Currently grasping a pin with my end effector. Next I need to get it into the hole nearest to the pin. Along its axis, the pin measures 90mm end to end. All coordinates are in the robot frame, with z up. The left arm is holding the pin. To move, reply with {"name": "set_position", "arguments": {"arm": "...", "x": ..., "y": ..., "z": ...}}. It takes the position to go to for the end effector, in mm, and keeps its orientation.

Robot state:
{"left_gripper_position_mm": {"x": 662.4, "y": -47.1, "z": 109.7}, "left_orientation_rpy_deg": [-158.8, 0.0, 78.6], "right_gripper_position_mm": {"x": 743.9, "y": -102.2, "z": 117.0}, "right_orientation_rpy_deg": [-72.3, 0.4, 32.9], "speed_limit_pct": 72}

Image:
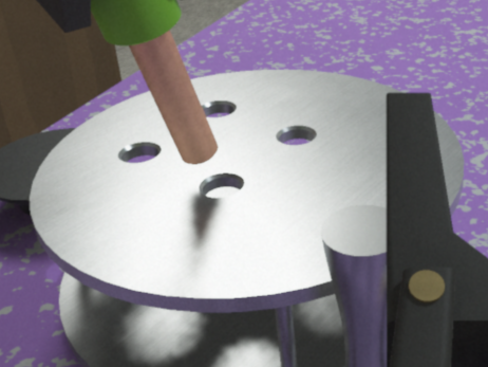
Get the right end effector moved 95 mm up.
{"name": "set_position", "arguments": {"arm": "right", "x": 743.9, "y": -102.2, "z": 212.0}}

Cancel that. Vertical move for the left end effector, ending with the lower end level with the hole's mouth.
{"name": "set_position", "arguments": {"arm": "left", "x": 662.4, "y": -47.1, "z": 100.2}}
